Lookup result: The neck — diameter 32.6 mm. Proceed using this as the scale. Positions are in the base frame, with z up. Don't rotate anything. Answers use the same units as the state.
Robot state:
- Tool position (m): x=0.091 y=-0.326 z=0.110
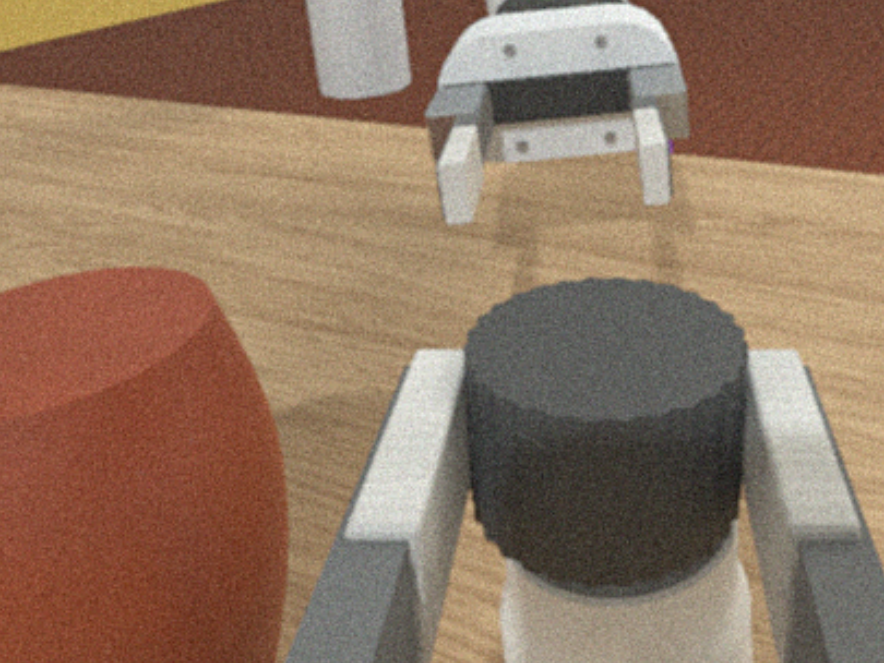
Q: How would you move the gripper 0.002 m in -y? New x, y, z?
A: x=0.091 y=-0.328 z=0.110
